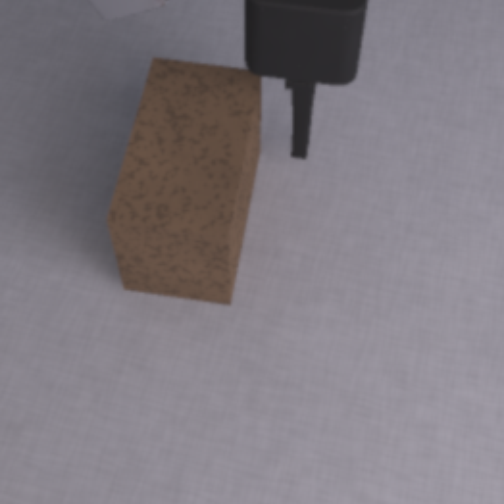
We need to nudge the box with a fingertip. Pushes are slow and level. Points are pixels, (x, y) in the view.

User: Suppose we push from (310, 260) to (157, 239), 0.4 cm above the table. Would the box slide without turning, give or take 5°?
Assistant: No.
